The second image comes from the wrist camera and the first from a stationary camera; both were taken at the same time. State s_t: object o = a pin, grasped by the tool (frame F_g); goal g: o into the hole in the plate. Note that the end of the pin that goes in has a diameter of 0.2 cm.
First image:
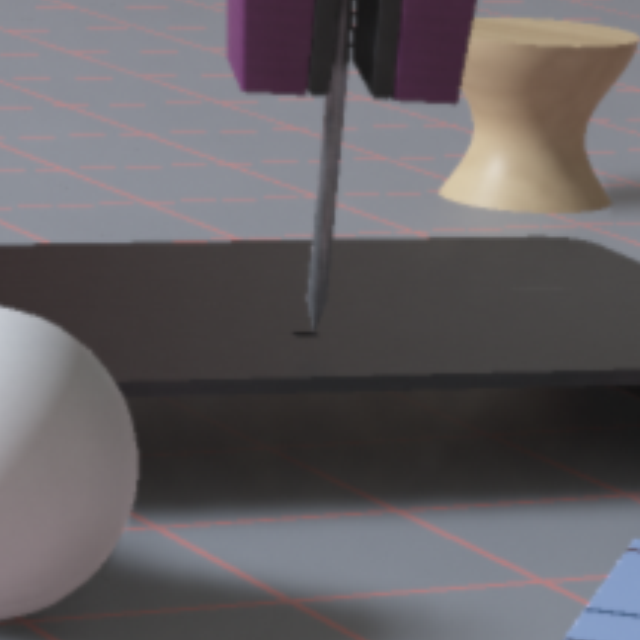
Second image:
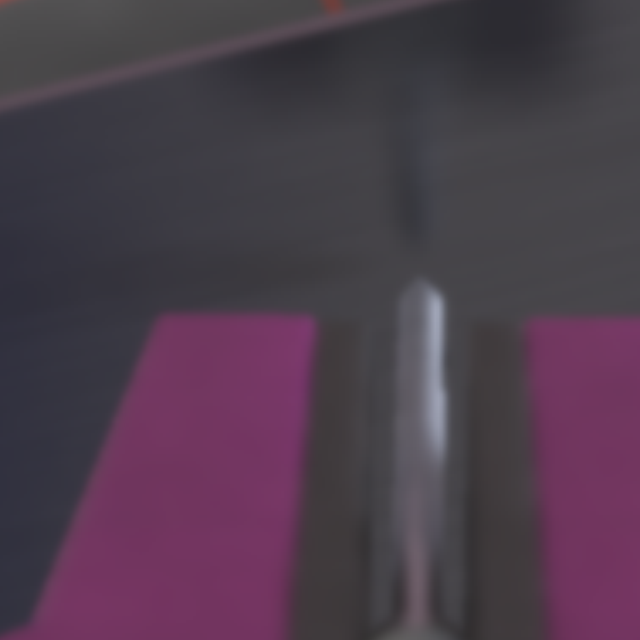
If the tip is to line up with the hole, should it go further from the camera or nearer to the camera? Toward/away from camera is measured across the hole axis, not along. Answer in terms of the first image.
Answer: further
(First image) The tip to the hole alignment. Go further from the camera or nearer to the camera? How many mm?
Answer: 6 mm further
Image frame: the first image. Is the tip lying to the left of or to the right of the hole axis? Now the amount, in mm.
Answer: 1 mm right
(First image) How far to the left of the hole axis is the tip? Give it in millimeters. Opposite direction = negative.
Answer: -1
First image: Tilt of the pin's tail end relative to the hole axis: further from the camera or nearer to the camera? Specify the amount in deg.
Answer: 5° nearer
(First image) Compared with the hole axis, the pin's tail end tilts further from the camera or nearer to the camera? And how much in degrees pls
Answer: 5° nearer
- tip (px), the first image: x=314, y=329
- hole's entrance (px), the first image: x=305, y=334
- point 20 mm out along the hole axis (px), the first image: x=316, y=142
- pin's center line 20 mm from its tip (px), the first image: x=331, y=138
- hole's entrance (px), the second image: x=420, y=359
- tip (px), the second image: x=420, y=280
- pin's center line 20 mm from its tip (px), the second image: x=418, y=461
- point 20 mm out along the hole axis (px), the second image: x=428, y=577
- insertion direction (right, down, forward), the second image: [-0.04, -0.50, 0.86]
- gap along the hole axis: 2 mm
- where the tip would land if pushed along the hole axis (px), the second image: x=419, y=264
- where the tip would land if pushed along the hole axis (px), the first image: x=313, y=345
